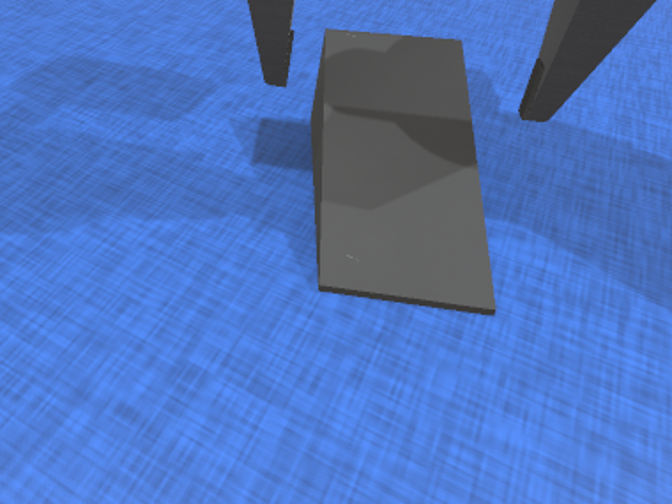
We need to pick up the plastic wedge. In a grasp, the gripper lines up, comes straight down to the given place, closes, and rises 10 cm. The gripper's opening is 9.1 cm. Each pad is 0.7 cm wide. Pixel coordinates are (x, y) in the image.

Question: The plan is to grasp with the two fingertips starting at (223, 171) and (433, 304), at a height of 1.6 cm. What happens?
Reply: The fingers miss it, and close on air.
